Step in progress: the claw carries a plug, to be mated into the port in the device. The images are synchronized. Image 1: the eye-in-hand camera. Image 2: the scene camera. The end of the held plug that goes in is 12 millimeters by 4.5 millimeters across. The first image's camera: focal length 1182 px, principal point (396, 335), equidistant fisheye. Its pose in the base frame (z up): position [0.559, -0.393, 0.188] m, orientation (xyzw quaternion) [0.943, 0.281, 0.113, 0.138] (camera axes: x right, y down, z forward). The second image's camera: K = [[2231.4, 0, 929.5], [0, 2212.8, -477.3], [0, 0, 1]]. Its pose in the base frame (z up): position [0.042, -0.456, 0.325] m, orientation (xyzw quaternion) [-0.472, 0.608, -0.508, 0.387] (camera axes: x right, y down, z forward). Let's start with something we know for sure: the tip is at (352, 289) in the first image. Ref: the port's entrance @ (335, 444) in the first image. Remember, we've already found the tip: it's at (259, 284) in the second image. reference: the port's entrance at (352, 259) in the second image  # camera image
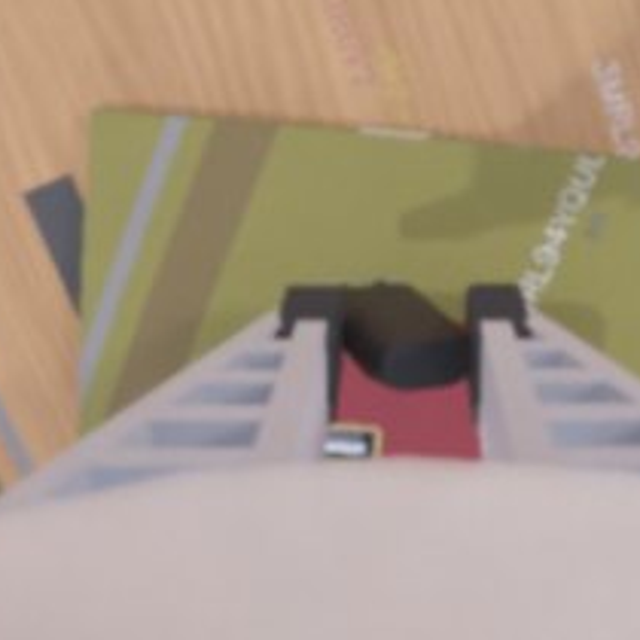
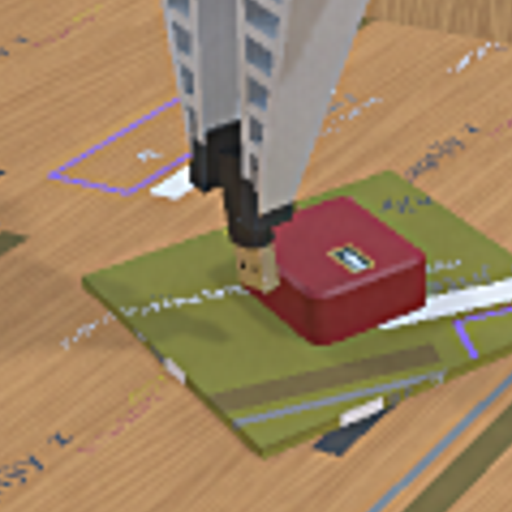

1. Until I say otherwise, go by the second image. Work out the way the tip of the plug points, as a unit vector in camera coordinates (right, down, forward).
[0.12, 0.99, 0.11]

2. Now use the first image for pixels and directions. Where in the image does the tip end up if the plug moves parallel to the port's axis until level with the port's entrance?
(350, 284)

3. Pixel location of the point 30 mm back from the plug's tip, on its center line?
(410, 349)

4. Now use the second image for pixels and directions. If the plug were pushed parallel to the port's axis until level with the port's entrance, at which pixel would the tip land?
(260, 293)

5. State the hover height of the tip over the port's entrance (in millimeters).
2.6 mm

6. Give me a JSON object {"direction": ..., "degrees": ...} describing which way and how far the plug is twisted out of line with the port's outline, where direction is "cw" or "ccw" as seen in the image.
{"direction": "ccw", "degrees": 7}

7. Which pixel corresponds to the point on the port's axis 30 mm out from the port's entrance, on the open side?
(347, 155)

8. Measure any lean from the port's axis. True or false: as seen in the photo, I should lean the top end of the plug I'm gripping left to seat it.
False

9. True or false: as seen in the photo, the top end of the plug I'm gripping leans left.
True

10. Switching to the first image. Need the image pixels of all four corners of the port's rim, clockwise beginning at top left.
(296, 426), (376, 431), (372, 461), (293, 457)

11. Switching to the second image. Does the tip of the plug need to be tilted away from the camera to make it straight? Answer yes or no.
yes

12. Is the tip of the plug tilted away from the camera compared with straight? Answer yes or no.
no

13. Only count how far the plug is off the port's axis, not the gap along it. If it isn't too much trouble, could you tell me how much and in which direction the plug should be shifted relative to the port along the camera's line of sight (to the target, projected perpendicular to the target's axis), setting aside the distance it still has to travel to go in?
11.7 mm away from the camera

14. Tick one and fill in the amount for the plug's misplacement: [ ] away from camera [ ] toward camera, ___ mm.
Toward camera, 11.7 mm

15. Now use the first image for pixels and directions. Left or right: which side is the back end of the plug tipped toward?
Right

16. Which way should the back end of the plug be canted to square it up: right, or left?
It should be canted left.
